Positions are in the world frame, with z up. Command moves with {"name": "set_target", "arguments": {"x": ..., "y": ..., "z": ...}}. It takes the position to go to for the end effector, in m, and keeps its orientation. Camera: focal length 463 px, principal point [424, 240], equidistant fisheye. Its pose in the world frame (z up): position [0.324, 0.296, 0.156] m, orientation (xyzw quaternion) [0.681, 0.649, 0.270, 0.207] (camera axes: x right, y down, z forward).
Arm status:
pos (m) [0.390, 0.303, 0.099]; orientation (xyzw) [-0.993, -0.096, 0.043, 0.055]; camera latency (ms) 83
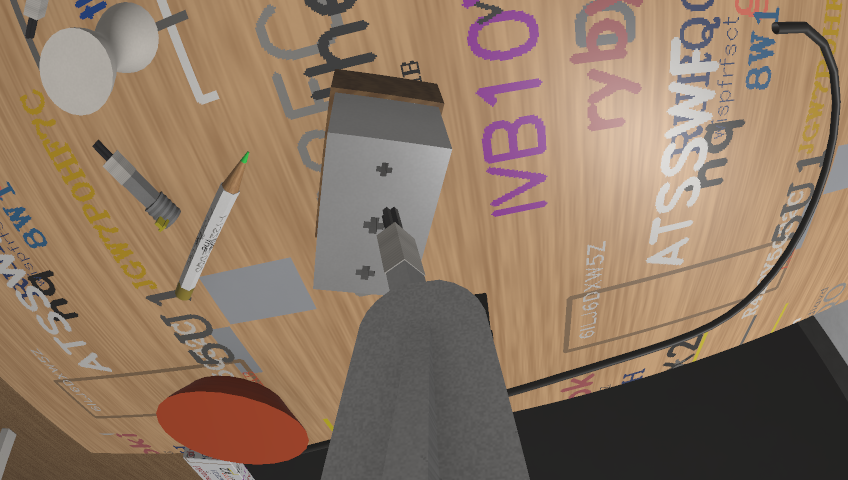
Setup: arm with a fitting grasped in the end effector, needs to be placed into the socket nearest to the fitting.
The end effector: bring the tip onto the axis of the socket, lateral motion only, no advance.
{"name": "set_target", "arguments": {"x": 0.389, "y": 0.302, "z": 0.099}}
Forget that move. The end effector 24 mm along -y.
{"name": "set_target", "arguments": {"x": 0.390, "y": 0.279, "z": 0.099}}
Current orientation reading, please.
[-0.993, -0.096, 0.043, 0.055]
